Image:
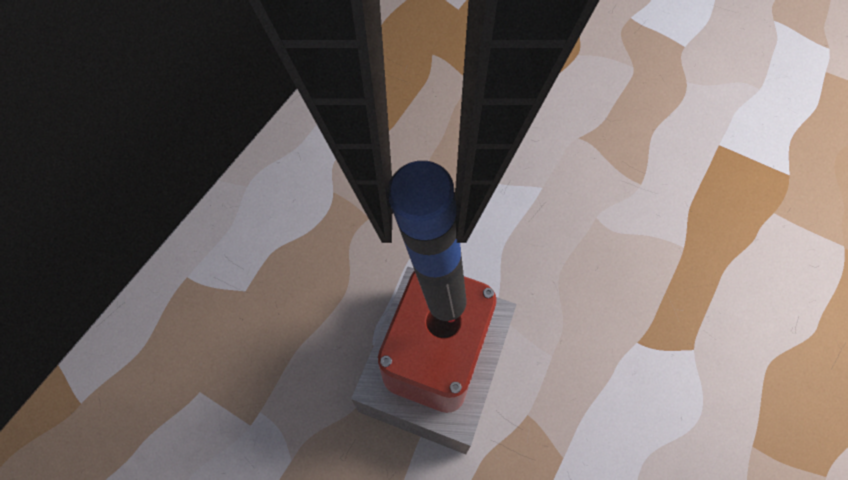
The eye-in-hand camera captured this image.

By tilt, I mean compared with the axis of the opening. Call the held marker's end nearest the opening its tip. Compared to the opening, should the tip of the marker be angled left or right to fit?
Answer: Left.

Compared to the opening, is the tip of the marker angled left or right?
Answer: Right.

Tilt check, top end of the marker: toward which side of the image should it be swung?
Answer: Right

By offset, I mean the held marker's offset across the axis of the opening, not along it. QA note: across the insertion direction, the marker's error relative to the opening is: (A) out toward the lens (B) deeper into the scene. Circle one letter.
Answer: A

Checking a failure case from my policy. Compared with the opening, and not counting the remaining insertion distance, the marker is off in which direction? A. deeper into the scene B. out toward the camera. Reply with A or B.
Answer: B

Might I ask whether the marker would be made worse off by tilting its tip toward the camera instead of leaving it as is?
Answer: No

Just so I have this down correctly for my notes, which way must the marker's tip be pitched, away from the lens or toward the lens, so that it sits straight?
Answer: Toward

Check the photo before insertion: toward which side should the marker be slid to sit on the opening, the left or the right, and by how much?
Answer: The left, 3.9 mm

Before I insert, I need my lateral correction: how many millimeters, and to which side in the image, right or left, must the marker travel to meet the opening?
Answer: 3.9 mm, left
